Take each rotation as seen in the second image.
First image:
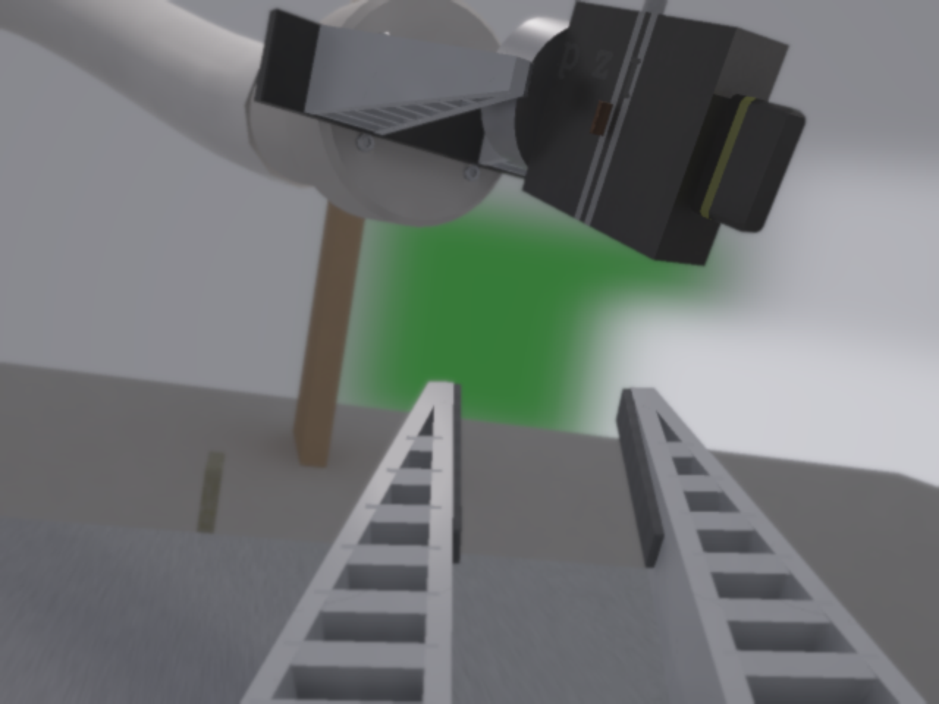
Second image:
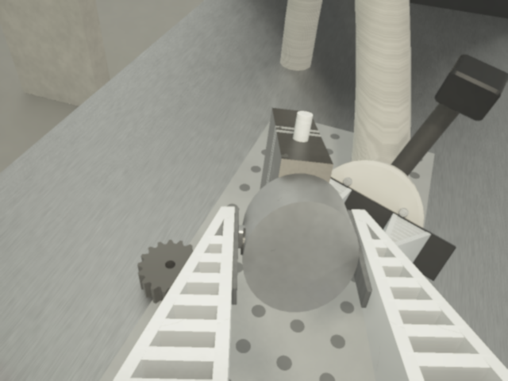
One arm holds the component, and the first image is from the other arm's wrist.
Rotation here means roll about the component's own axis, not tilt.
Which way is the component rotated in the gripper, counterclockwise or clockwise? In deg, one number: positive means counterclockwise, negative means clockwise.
-5
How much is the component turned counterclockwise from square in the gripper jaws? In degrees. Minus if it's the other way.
-5
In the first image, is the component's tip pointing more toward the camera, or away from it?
Toward
